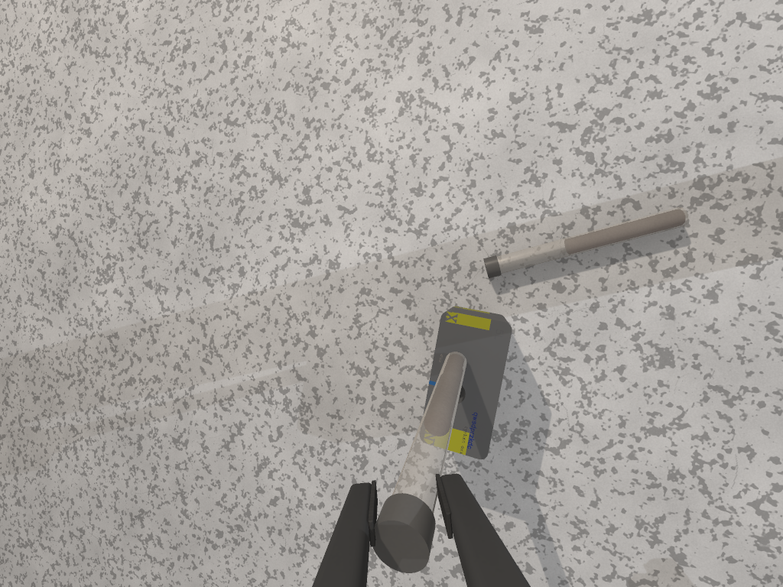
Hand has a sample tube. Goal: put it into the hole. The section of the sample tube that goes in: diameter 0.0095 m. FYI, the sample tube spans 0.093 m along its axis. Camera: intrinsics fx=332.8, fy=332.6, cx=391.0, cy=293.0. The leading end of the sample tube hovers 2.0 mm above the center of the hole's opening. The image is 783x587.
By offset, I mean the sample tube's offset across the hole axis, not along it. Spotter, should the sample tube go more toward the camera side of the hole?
No
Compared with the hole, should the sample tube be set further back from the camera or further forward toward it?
Further back
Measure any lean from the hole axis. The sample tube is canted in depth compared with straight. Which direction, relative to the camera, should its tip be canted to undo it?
Away from the camera
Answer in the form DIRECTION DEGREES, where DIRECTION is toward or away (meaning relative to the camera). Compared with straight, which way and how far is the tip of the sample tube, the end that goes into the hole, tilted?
toward 10.0
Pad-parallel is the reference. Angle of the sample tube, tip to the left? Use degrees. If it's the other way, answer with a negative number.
-18.8
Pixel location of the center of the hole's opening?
(454, 393)
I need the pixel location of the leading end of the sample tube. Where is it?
(456, 360)
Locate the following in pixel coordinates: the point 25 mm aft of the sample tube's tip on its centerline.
(448, 385)
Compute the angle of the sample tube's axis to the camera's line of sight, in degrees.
23.0
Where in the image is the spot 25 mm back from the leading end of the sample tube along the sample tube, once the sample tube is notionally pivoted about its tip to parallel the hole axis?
(451, 374)
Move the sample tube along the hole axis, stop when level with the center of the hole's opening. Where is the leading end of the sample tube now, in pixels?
(456, 359)
